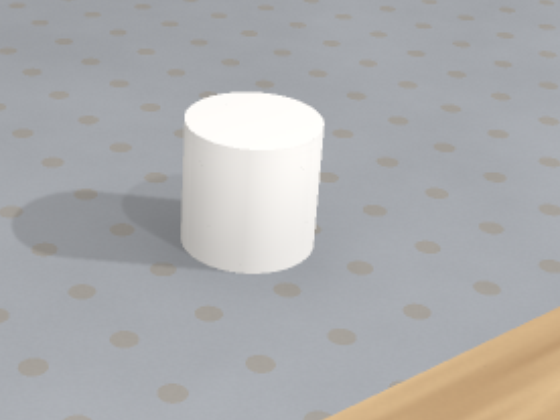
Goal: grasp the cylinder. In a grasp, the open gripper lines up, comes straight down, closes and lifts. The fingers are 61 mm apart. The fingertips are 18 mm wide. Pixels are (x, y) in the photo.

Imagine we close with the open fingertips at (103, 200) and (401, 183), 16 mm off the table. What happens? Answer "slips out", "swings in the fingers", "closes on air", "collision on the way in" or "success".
success
